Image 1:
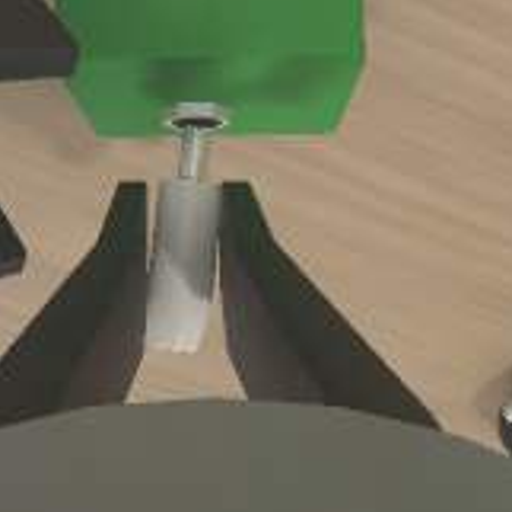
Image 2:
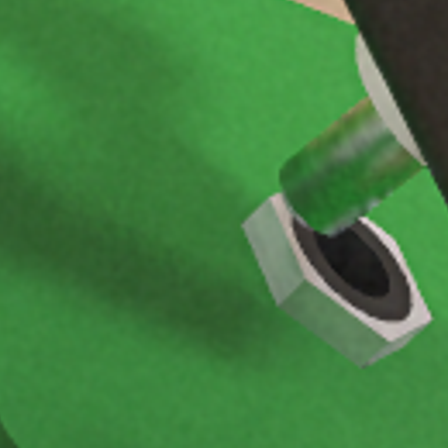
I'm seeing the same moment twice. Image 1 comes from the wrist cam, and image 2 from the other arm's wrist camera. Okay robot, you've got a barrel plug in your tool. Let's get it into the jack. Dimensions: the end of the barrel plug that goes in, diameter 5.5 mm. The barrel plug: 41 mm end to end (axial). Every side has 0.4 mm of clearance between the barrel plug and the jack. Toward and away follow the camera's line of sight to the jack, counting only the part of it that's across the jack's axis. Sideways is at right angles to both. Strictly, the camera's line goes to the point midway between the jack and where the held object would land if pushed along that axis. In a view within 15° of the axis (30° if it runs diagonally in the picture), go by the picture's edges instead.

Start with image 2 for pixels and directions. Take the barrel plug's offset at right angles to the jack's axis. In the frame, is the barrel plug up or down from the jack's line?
It's up from the line in the frame.

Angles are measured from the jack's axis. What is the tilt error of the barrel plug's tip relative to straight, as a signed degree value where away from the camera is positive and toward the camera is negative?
+4°

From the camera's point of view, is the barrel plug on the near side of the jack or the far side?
The near side.

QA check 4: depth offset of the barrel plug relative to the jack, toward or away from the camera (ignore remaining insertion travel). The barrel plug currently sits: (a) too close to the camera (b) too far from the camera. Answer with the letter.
a
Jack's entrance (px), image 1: (196, 123)
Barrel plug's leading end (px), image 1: (197, 127)
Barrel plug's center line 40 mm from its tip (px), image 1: (174, 342)
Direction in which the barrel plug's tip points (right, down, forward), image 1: [0.11, -0.97, 0.20]
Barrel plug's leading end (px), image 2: (303, 205)
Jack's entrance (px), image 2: (351, 259)
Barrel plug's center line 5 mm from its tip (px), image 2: (360, 159)
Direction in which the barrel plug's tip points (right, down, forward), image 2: [-0.67, 0.55, 0.50]
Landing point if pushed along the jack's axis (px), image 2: (277, 230)
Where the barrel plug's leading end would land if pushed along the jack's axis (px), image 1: (197, 115)

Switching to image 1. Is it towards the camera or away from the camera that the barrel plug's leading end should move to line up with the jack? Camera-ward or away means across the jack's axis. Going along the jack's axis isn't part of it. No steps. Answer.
Away

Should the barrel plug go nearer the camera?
No
